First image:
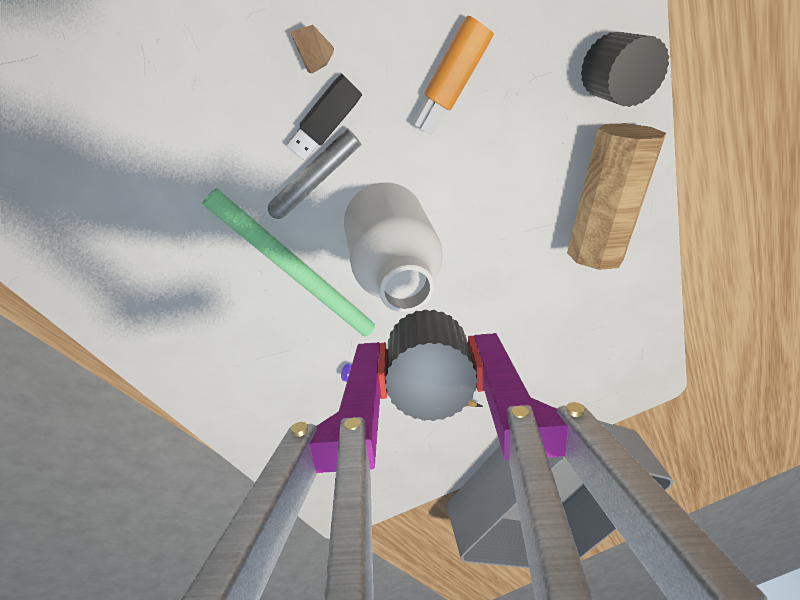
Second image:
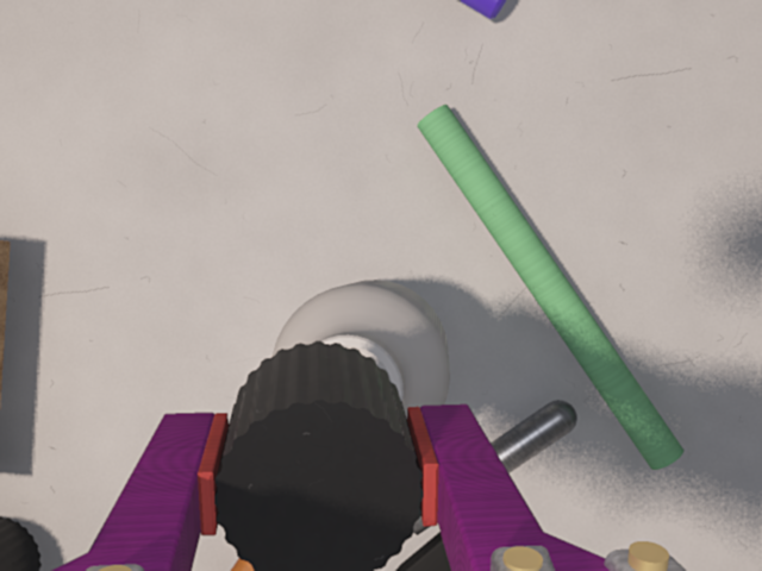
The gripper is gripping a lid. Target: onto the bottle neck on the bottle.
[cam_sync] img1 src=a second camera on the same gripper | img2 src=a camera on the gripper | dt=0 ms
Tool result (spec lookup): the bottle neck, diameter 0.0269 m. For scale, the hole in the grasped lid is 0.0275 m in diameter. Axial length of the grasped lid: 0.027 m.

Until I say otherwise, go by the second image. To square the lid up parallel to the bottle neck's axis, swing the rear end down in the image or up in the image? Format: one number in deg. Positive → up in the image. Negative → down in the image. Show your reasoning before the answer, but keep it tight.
Leading end at (318, 422)
20 mm back along its center line: (319, 474)
If it were straight, that would be at (299, 448)
The difference has a component of 27.1 px down in the image
At about 6.14 px/mm, that's 27.1 / 6.14 = 4.4 mm
Its rear end leans asin(4.4 / 20) = 13° that way, so its leading end points up in the image
=> 13
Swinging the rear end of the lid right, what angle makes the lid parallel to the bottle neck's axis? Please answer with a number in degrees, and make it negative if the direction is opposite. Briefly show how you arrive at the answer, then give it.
Leading end at (318, 422)
20 mm back along its center line: (319, 474)
If it were straight, that would be at (299, 448)
The difference has a component of 19.3 px right
At about 6.14 px/mm, that's 19.3 / 6.14 = 3.1 mm
Its rear end leans asin(3.1 / 20) = 9° that way, so its leading end points left
=> -9
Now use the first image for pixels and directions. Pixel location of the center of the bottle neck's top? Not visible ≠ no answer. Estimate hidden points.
(407, 289)
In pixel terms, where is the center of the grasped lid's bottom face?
(427, 345)
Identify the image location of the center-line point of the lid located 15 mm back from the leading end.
(429, 364)
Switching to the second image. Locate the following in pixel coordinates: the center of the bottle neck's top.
(346, 392)
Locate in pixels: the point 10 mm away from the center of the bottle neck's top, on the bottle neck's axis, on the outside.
(341, 399)
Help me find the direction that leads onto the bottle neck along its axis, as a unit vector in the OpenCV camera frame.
[0.08, -0.03, 1.00]
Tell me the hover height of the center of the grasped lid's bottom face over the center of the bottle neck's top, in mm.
39.9
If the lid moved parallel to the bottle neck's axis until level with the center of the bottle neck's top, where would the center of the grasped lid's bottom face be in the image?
(344, 388)
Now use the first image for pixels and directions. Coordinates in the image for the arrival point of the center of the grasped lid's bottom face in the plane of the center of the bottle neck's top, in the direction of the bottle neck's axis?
(408, 291)
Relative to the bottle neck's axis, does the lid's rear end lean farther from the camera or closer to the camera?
closer
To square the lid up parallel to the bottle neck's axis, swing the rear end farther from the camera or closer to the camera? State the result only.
farther
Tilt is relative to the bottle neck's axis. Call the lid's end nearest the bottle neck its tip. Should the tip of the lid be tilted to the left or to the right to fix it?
The tip should be tilted to the left.
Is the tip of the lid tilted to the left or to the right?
The tip is tilted to the right.
